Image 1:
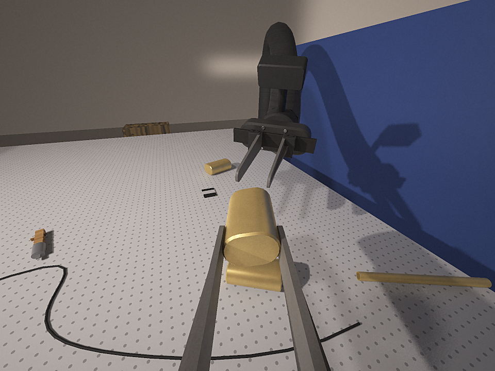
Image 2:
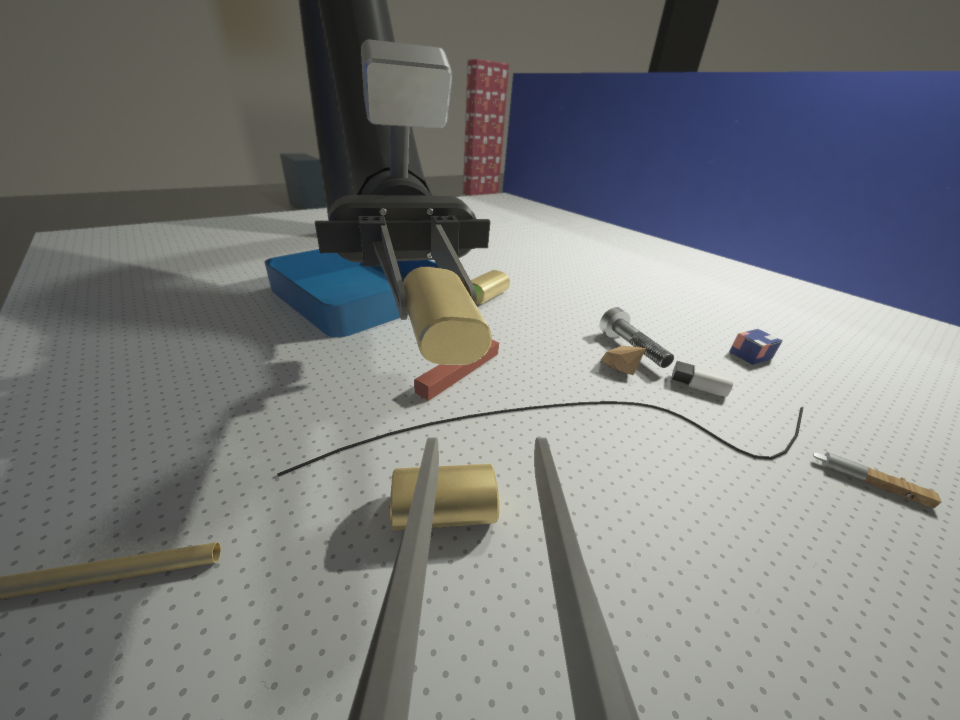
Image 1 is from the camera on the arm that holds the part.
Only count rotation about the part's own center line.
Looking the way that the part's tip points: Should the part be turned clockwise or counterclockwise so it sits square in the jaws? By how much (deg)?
10° clockwise
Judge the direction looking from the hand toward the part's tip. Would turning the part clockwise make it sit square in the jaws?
yes
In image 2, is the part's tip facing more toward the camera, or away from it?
toward
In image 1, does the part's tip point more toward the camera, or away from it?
away
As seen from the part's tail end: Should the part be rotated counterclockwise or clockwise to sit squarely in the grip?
clockwise
